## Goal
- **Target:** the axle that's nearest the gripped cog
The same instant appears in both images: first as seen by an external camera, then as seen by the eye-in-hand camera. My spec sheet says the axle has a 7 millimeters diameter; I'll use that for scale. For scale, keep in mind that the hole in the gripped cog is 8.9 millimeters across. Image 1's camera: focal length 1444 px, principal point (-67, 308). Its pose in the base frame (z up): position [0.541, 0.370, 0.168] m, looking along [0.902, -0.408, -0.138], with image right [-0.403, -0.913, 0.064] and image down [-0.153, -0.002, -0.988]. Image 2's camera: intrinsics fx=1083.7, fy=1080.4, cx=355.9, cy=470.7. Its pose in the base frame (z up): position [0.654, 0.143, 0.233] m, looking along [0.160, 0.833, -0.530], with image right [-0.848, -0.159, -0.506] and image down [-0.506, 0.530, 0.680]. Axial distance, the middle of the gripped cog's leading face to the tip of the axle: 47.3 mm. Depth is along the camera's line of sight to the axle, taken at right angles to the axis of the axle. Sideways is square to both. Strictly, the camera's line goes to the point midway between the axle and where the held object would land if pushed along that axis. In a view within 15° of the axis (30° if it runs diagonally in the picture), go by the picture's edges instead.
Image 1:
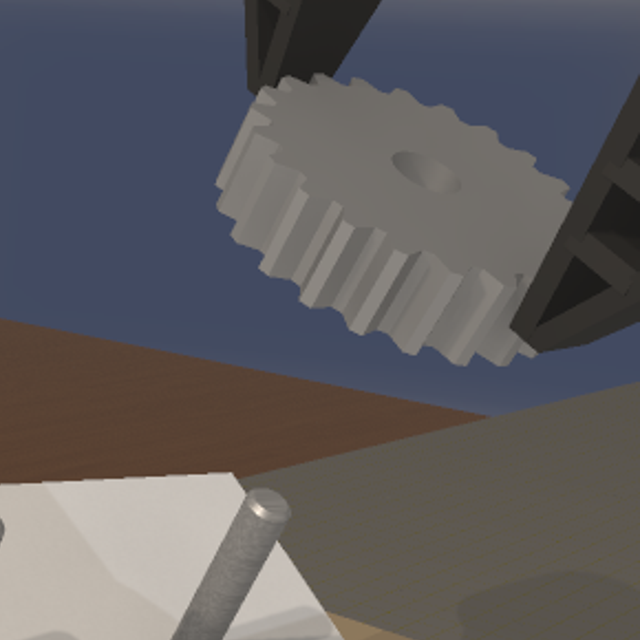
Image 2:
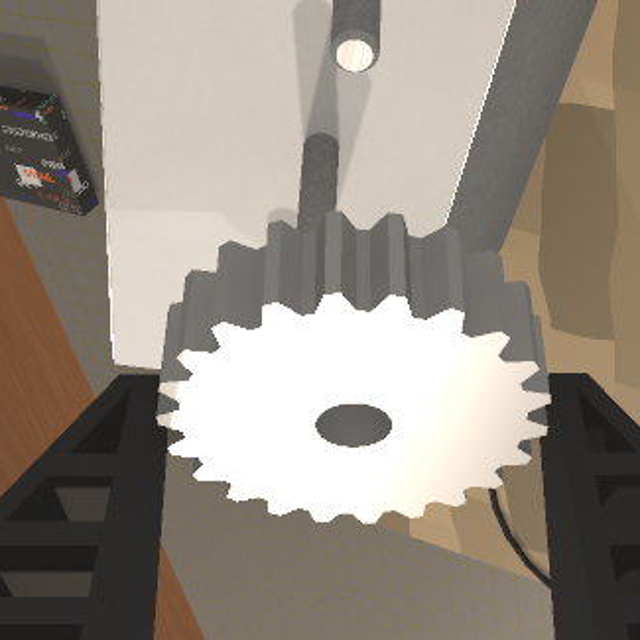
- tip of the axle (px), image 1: (271, 500)
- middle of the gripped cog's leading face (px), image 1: (384, 247)
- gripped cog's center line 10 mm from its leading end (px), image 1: (421, 182)
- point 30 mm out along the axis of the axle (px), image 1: (356, 342)
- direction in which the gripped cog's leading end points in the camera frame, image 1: [-0.27, 0.77, 0.58]
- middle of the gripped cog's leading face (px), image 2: (353, 348)
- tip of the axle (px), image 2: (354, 55)
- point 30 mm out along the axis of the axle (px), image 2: (347, 207)
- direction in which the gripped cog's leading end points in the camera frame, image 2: [0.00, -0.84, 0.54]
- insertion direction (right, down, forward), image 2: [0.03, -0.84, 0.54]
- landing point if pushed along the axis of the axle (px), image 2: (363, 94)
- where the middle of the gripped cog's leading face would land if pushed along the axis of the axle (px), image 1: (243, 514)

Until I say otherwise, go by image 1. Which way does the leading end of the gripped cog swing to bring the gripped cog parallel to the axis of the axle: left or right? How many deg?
right, 2 degrees

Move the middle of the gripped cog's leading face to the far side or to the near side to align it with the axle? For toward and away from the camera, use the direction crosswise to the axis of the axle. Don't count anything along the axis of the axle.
far side

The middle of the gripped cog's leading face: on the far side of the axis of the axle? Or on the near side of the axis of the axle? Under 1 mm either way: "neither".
near side

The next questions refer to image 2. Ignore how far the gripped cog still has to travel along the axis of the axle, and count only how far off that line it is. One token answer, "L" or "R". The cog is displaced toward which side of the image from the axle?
R
